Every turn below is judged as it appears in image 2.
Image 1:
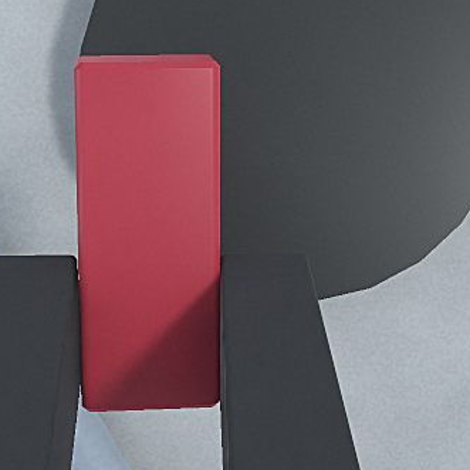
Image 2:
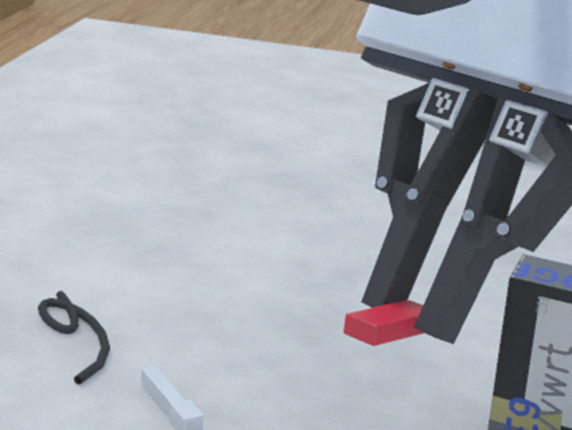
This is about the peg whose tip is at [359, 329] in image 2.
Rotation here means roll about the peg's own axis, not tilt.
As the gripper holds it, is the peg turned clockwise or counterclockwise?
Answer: counterclockwise
